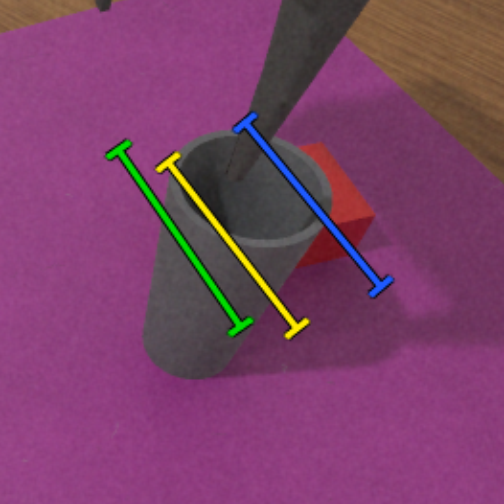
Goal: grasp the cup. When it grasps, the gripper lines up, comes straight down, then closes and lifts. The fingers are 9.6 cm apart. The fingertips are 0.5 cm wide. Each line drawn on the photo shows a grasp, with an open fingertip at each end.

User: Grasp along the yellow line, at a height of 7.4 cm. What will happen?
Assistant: It's held firmly, and lifts cleanly.
